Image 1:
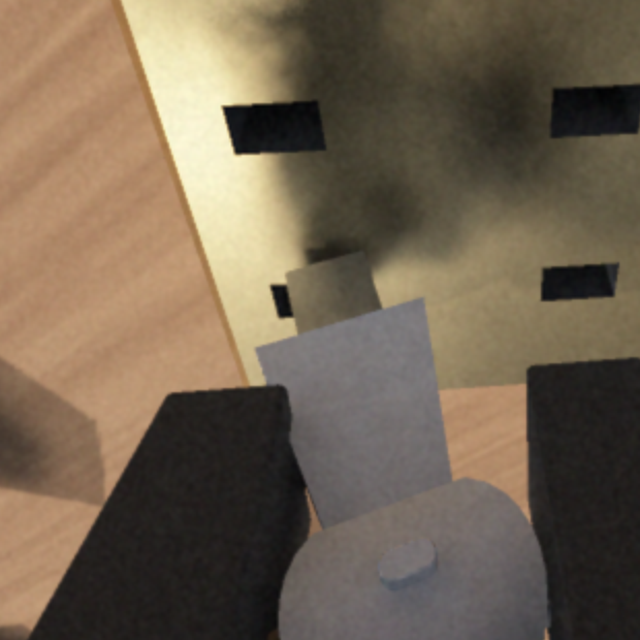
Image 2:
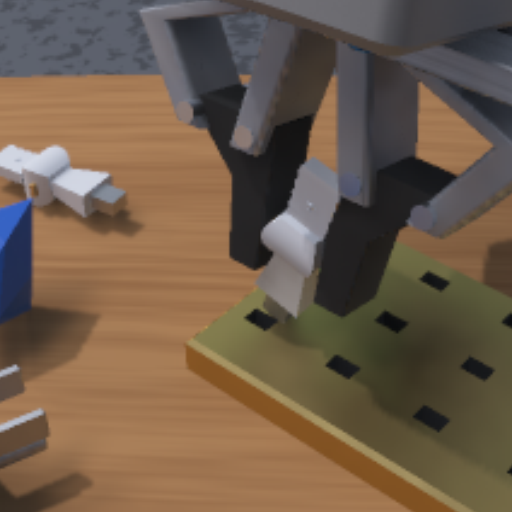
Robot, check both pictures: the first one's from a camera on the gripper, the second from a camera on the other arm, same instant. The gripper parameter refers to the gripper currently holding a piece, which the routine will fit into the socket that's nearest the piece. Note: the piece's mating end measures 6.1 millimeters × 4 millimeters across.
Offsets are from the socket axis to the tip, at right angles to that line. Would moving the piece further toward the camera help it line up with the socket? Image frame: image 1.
No

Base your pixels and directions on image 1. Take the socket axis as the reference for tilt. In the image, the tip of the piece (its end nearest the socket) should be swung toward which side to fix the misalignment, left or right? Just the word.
right

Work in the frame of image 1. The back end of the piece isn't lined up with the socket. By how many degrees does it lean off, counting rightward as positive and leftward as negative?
+16.1°

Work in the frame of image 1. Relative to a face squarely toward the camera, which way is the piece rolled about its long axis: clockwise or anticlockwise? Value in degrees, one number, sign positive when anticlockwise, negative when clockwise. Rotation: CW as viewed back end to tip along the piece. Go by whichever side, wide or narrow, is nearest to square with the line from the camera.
-1.7

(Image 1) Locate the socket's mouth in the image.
[313, 299]

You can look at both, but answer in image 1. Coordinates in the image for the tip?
[327, 277]

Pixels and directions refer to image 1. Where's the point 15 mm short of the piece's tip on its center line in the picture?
[374, 452]

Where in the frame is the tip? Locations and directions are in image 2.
[278, 310]

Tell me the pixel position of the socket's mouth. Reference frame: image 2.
[261, 319]

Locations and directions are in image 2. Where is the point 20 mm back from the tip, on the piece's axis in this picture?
[298, 253]

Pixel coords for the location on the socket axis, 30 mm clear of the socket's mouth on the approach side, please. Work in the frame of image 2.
[260, 207]

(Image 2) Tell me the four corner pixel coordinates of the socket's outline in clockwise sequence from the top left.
[243, 318], [256, 308], [278, 320], [265, 331]

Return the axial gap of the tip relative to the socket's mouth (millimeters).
1.0

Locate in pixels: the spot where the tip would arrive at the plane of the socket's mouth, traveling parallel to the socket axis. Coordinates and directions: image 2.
[278, 314]

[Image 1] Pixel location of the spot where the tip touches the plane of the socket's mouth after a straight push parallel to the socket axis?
[329, 267]

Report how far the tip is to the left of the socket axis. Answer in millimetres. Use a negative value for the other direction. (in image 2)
-3.7

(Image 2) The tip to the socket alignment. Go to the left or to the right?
left

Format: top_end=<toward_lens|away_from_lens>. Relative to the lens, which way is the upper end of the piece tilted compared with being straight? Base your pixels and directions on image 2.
top_end=toward_lens
